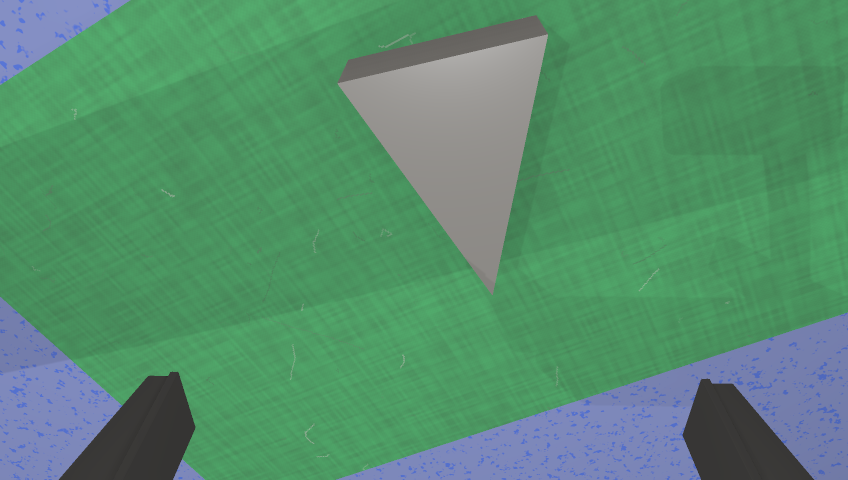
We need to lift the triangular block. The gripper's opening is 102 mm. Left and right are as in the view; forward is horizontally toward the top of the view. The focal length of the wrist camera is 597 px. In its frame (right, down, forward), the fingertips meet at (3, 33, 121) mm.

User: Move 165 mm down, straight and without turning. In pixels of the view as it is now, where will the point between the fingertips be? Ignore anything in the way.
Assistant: (439, 114)

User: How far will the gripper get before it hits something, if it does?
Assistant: About 159 mm

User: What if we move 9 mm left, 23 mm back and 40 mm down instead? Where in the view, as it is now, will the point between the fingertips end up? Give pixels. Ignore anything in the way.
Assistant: (406, 352)

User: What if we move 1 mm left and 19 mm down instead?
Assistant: (431, 339)
